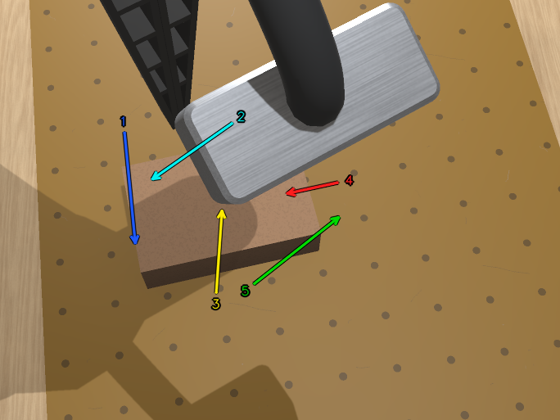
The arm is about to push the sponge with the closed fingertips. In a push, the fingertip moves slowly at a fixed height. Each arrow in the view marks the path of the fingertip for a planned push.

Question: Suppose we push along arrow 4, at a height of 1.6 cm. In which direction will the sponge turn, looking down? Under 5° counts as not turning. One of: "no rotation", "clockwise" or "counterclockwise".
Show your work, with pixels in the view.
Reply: The push goes from (337, 182) to (287, 193).
In the view, it goes mostly left.
The center of mass is at (220, 209).
The push's line passes through the center of mass.
Pushing left, through the center of mass, slides it with almost no turn.
Answer: no rotation
